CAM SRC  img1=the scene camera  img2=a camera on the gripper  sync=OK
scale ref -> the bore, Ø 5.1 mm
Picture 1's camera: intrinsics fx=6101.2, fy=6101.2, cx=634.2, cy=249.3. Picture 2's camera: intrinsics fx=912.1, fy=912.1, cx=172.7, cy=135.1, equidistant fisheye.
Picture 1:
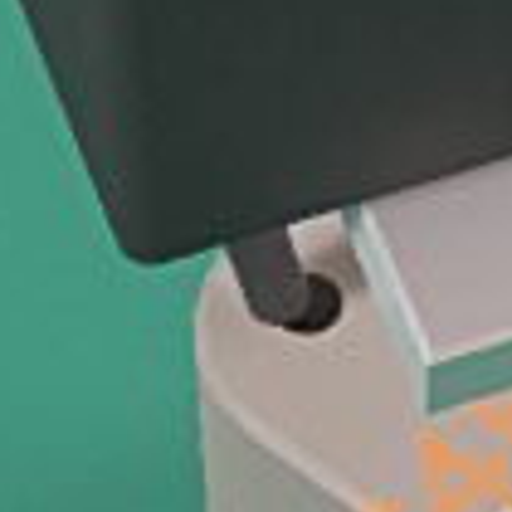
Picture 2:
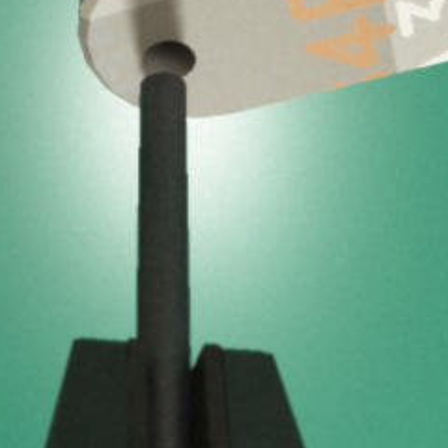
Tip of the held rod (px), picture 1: [278, 297]
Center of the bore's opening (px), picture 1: [306, 303]
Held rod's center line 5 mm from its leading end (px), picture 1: [265, 262]
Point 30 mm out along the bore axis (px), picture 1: [295, 58]
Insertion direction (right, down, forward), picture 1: [-0.02, 0.54, 0.84]
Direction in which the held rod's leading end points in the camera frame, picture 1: [0.13, 0.48, 0.87]
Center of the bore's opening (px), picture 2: [169, 60]
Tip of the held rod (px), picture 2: [163, 86]
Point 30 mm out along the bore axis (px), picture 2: [183, 340]
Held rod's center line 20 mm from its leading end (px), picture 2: [163, 280]
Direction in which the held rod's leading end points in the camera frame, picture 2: [-0.01, -0.83, 0.55]
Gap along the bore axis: 1.6 mm
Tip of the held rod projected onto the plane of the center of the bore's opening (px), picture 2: [162, 74]
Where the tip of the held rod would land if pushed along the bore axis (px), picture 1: [279, 309]

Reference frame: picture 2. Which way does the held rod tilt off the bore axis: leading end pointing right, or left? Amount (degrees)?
2.0 deg right

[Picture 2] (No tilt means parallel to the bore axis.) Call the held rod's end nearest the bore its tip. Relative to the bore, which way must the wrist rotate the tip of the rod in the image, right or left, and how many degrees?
Left, 2.0 degrees

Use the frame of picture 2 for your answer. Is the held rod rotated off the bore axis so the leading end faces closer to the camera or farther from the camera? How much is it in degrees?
9.2 deg closer

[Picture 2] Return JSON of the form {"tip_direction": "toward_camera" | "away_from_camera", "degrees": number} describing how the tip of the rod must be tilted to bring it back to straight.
{"tip_direction": "away_from_camera", "degrees": 9.2}

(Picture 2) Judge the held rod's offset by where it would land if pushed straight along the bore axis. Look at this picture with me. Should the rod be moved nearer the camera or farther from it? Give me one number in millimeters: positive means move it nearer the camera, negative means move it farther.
+1.8 mm

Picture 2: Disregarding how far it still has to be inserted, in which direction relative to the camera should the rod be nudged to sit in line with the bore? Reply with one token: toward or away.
toward

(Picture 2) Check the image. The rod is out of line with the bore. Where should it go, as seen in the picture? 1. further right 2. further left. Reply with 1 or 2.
1

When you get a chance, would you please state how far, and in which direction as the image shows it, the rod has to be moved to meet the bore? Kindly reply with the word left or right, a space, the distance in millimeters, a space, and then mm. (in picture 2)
right 0.7 mm
